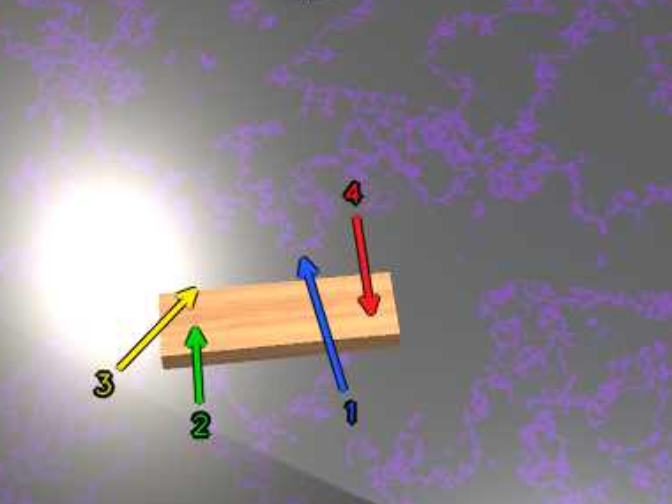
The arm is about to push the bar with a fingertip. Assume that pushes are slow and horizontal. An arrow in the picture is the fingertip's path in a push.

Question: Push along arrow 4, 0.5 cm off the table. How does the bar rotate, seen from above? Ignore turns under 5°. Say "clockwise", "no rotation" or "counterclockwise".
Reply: clockwise
